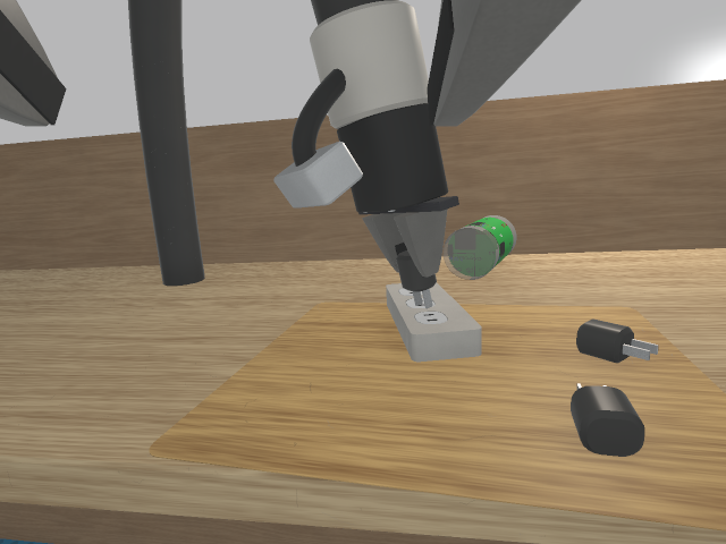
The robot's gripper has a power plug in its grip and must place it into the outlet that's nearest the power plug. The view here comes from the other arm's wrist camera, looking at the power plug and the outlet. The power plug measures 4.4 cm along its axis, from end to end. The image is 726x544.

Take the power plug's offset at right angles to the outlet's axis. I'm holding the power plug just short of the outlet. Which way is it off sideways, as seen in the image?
Left.
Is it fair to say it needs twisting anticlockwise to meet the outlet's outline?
No
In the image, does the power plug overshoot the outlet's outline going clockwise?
No.
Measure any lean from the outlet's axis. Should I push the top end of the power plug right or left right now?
Right
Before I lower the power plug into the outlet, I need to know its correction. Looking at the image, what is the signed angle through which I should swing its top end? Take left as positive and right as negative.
-10°
